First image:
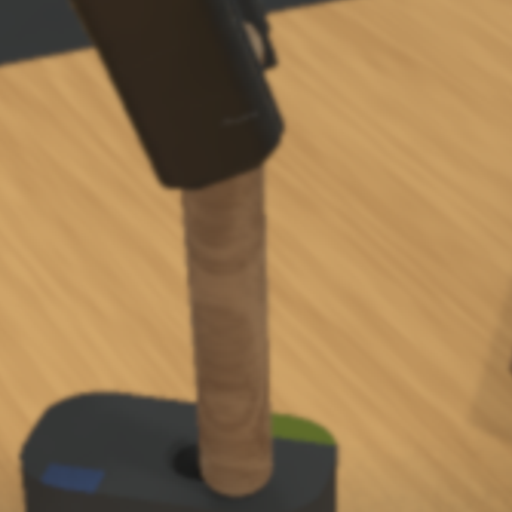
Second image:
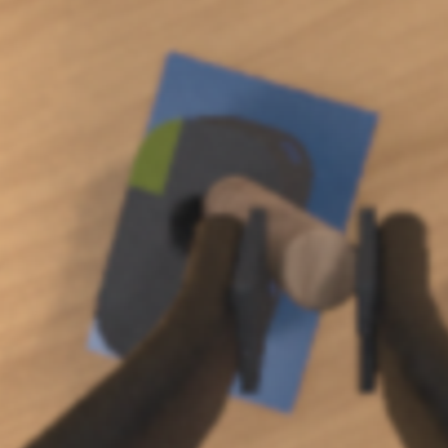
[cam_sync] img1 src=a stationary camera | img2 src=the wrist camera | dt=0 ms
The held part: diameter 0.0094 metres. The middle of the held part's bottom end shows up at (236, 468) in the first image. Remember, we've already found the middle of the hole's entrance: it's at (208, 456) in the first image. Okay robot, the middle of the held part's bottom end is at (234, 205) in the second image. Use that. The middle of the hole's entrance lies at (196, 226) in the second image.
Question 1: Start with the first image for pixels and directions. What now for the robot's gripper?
Swing the held part's rear end 21° away from the camera, pivoting on its tip. Shift the held part 3.8 mm left and 7.0 mm away from the camera. Then slide it straight in.

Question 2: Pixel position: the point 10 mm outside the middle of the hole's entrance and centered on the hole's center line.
(206, 392)

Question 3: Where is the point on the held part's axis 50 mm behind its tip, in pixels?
(223, 202)

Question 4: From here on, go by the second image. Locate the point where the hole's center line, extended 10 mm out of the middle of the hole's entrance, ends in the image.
(179, 232)

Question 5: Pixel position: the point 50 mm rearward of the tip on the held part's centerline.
(287, 245)

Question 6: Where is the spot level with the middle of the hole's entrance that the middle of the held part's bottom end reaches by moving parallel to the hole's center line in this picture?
(238, 204)

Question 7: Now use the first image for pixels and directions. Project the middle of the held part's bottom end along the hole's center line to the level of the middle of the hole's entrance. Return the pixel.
(237, 484)

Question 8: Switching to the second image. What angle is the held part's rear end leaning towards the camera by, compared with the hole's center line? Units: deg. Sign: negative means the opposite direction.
+20

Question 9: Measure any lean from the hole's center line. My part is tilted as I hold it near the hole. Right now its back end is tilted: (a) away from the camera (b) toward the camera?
b
